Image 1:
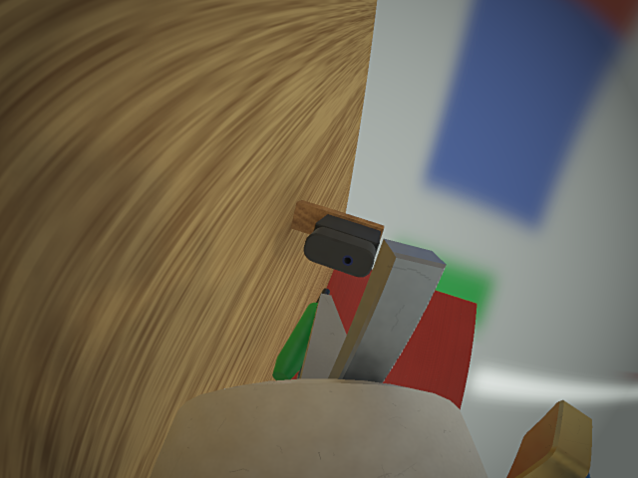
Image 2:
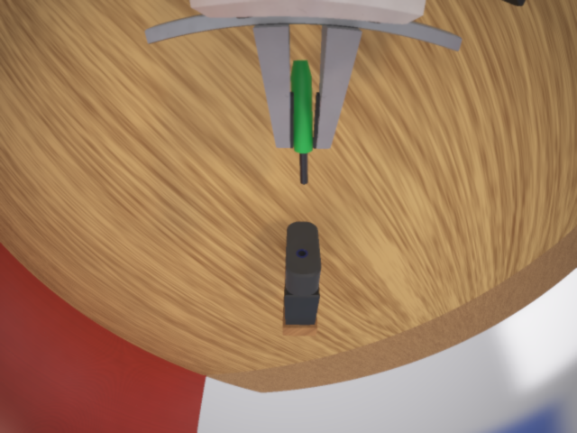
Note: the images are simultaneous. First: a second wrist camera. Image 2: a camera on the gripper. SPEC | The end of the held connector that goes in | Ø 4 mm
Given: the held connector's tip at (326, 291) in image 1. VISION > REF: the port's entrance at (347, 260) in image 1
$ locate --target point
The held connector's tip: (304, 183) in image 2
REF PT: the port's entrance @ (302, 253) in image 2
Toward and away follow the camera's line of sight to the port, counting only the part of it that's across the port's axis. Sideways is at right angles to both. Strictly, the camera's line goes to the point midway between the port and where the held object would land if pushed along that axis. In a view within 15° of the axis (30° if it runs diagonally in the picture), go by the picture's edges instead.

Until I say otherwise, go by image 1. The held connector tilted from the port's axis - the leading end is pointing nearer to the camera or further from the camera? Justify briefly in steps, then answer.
If it were straight, the held connector would be seen about 30° from end-on
It's seen about 33° from end-on
Its rear end leans 33 - 30 = 3° further from the camera, so its leading end points nearer to the camera
Final answer: Nearer
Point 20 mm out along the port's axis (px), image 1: (342, 272)
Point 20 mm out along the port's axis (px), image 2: (303, 228)
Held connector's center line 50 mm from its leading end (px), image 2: (301, 79)
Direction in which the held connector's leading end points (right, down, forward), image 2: [0.05, 0.78, 0.62]
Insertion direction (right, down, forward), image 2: [0.00, 0.78, 0.62]
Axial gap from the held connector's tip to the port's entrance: 46.8 mm
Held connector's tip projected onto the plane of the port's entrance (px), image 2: (301, 249)
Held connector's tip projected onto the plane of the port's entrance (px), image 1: (342, 259)
